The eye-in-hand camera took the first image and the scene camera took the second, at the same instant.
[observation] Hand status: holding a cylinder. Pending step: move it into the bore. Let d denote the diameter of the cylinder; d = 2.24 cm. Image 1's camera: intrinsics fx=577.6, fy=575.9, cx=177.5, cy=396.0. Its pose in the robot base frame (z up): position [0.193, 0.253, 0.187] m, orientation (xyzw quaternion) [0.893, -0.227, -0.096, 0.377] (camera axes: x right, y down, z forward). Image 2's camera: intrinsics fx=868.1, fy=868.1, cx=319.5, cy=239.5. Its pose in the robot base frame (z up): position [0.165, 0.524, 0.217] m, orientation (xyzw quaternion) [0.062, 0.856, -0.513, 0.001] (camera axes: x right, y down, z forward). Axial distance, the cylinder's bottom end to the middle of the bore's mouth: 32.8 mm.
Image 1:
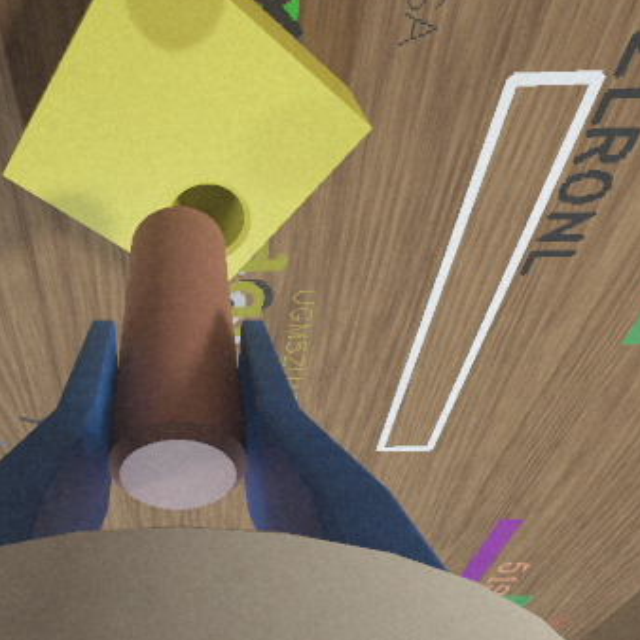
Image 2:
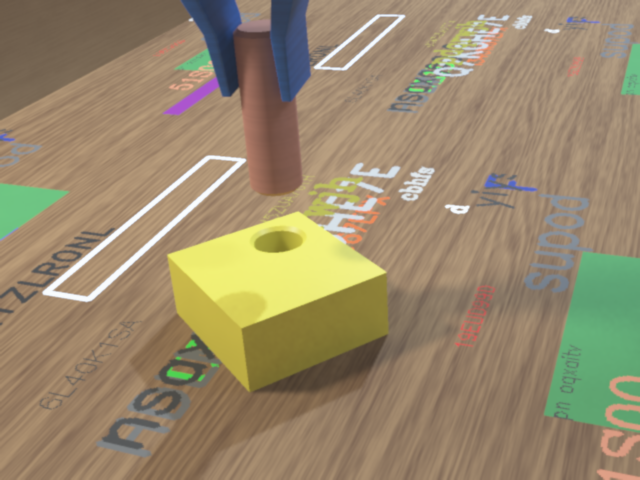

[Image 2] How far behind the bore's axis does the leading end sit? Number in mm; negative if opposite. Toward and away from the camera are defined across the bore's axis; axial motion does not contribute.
-14.9
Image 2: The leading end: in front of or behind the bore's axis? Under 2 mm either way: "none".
in front
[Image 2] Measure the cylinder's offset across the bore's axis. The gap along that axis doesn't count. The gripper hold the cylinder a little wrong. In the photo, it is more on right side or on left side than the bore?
Right side
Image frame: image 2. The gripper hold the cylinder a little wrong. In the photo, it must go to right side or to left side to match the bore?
Left side
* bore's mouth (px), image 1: (206, 223)
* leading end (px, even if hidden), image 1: (177, 245)
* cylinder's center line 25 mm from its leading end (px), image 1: (177, 308)
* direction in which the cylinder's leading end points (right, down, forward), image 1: [0.00, -0.72, 0.70]
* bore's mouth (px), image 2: (278, 238)
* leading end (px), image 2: (277, 186)
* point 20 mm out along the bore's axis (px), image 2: (274, 199)
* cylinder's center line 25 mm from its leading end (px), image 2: (271, 131)
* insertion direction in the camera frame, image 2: [0.07, 0.88, 0.47]
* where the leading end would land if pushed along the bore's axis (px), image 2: (283, 254)
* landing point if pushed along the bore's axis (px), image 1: (177, 183)
